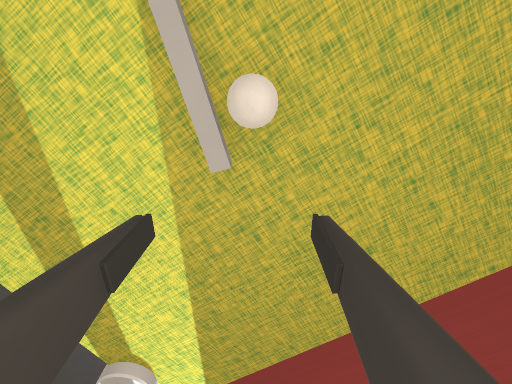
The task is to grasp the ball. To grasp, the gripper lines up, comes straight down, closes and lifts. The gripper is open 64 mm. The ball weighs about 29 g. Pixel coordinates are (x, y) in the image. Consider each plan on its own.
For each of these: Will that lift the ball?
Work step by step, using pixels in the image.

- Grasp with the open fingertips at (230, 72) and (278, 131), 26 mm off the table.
Way in: clear.
The fingers overlap it by 19 mm from their tips.
Width at the pads: 43 mm
Once gripped, the pads press on it about 10° from head-on.
Weight: about 29 g
Center of mass: (252, 102), 2 mm horizontally from the middle of where it's gripped
The pads can hold that.
Answer: Yes.

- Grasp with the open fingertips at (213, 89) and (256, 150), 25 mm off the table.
Way in: clear.
The fingers overlap it by 13 mm from their tips.
They only catch its edge, so the first finger pushes it aside.
Answer: No.

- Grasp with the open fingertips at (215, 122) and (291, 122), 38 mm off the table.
Way in: clear.
The fingers overlap it by 4 mm from their tips.
They meet a corner or a slope.
That's too steep for friction to hold.
Answer: No.

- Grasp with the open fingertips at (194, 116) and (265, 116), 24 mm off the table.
Way in: a finger hits the ball at (267, 112).
Answer: No.

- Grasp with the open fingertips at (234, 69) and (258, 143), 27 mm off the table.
Way in: clear.
The fingers overlap it by 18 mm from their tips.
Width at the pads: 43 mm
Once gripped, the pads press on it about 10° from head-on.
Weight: about 29 g
Center of mass: (252, 102), 6 mm horizontally from the middle of where it's gripped
The pads can hold that.
Answer: Yes.

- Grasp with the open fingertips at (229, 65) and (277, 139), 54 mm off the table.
Way in: clear.
Between the pads: nothing. They close 9 mm short of it.
Answer: No.
